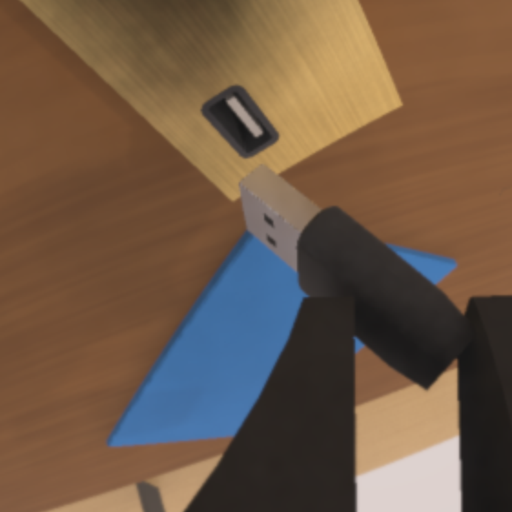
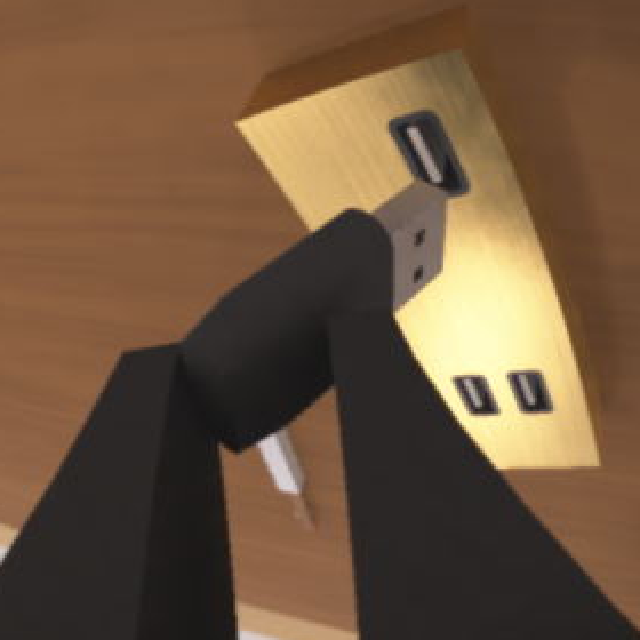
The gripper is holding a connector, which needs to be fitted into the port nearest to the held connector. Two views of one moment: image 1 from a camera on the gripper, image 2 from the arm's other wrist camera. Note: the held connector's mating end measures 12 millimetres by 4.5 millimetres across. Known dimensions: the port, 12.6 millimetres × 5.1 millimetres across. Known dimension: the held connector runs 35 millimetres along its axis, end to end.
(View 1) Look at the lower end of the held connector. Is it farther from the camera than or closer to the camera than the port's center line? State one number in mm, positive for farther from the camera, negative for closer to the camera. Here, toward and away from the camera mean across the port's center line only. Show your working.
View 1: tip at [253, 197], port at [241, 123]
View 2: tip at [431, 226], port at [430, 157]
Let g be the gap along the axis, d the offset away from view 1's camera, and s the offset to the right in view 1
s ≈ -2.1 mm
In view 1 it looks 10.3 mm out along the axis: 0.65 g + 0.76 d + 0.01 s = 10.3
In view 2 it looks 8.0 mm out along the axis: 0.61 g - 0.76 d + 0.22 s = 8.0
Solving: g = 14.9 mm, d = 0.8 mm
Answer: 0.8
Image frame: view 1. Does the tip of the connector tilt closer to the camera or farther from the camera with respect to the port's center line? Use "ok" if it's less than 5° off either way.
closer
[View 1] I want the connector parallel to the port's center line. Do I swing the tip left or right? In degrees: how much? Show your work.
Tip at [253, 197]
30 mm back along its center line: [420, 336]
If it were straight, that would be at [325, 389]
The difference has a component of 112.2 px right
At about 8.41 px/mm, that's 112.2 / 8.41 = 13.3 mm
Its tail end leans asin(13.3 / 30) = 26° that way, so its tip points left
Answer: 26° right
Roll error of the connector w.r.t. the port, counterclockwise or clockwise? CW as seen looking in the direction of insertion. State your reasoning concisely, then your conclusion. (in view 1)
Across its tip, its midline runs from [241, 207] to [265, 187]
Matched to the port, that would run from [243, 209] to [264, 185]
So it's rolled about 21° clockwise
Answer: clockwise
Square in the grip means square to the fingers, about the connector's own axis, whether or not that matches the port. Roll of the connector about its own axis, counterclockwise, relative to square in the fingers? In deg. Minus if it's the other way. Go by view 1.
-7
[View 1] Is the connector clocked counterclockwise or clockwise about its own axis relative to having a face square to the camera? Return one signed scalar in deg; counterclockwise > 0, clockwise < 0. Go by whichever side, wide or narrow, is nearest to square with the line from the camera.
-22
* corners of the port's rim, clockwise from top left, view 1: [207, 108], [235, 90], [273, 138], [247, 153]
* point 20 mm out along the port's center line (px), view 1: [276, 214]
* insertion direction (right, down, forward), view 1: [-0.37, -0.84, 0.41]
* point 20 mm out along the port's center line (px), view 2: [409, 259]
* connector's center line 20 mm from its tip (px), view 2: [320, 314]
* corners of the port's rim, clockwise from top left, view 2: [394, 125], [429, 116], [463, 188], [430, 195]
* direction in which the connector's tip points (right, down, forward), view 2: [0.75, -0.57, 0.33]
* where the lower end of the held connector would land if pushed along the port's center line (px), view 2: [444, 153]
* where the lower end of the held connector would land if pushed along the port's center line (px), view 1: [230, 131]
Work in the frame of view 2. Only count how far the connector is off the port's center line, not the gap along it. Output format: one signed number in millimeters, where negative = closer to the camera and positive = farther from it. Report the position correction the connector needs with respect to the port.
1.3
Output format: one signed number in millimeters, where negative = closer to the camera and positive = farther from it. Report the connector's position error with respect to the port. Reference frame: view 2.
-1.3
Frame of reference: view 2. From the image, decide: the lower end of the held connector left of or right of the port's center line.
right
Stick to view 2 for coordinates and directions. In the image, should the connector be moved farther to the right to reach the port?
No
